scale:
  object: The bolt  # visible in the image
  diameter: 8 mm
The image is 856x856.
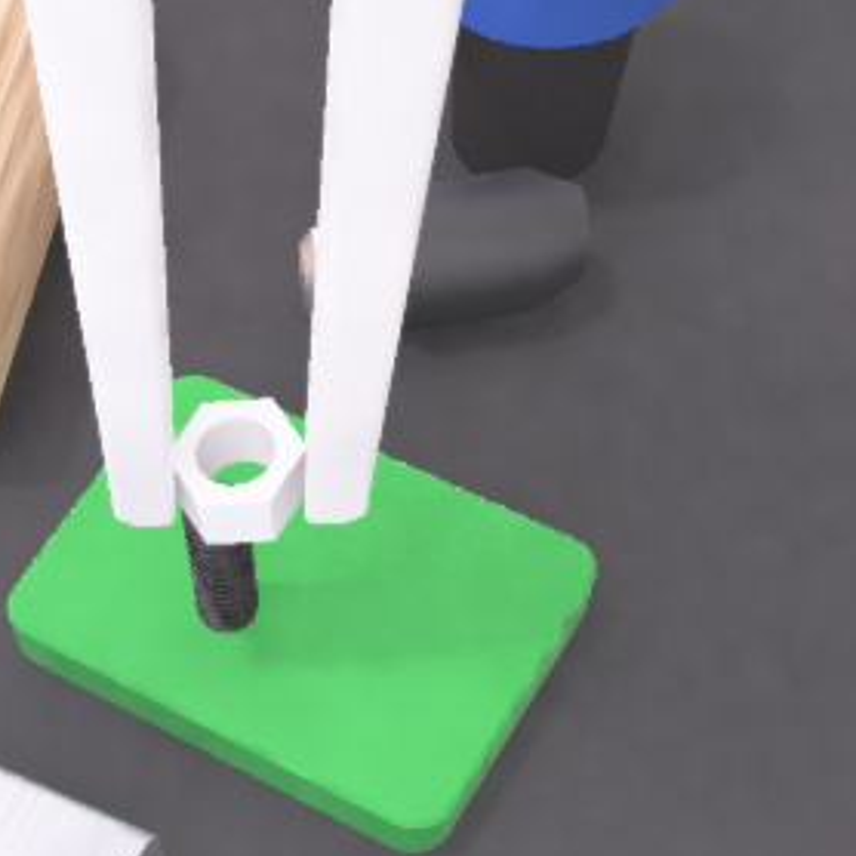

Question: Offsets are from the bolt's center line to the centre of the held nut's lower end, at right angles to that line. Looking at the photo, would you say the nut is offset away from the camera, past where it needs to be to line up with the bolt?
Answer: No
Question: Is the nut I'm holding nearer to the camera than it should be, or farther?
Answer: It's nearer than it should be.
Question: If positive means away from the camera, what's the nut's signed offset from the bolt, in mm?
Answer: -2.5 mm
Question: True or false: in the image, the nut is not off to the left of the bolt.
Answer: True
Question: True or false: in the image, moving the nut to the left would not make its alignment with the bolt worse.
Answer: True
